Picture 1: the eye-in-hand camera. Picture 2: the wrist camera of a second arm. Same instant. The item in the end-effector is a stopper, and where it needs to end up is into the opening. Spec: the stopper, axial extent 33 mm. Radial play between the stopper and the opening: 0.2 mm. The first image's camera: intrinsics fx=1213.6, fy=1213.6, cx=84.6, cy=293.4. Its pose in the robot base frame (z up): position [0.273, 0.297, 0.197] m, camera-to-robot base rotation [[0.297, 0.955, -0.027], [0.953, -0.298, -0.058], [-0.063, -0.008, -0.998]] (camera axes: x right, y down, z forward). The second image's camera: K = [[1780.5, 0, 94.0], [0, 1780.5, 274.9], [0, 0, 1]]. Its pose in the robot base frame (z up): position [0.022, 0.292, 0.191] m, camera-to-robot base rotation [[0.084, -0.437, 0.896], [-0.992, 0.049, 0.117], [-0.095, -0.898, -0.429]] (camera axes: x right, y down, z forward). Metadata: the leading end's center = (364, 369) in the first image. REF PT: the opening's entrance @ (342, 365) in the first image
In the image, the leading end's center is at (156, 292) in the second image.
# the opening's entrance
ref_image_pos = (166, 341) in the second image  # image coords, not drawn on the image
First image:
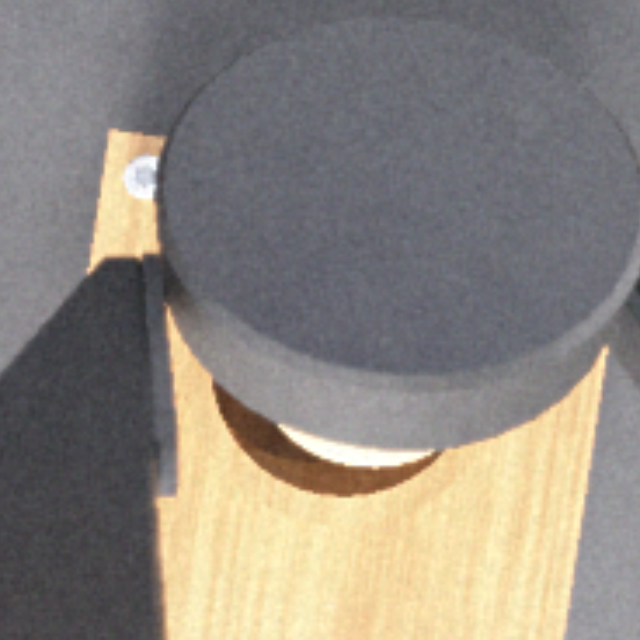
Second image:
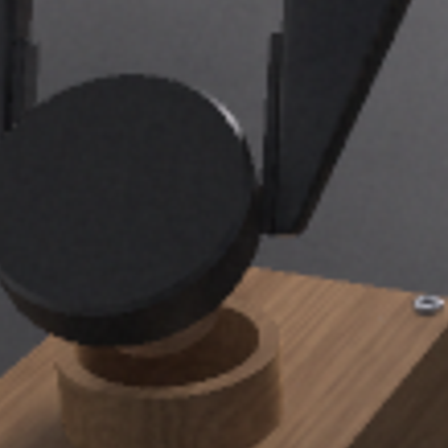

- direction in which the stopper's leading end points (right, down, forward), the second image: [0.24, 0.49, 0.84]
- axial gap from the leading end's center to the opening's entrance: 9.2 mm
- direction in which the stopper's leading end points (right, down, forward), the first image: [0.10, 0.57, 0.81]
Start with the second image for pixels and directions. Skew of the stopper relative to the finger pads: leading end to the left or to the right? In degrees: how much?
left, 5°
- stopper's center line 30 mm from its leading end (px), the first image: (391, 198)
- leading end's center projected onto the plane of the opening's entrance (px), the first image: (351, 365)
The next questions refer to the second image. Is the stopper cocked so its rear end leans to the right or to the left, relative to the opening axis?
left
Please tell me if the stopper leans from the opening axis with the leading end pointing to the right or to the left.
right
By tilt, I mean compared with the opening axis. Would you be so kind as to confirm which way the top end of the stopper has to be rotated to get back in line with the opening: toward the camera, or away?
Away
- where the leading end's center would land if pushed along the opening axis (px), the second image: (160, 341)
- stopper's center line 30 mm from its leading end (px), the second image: (114, 196)
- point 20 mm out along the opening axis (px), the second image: (157, 233)
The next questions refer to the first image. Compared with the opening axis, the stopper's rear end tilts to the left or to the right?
left
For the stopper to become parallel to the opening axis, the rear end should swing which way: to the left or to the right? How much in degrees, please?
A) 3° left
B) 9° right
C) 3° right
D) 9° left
C
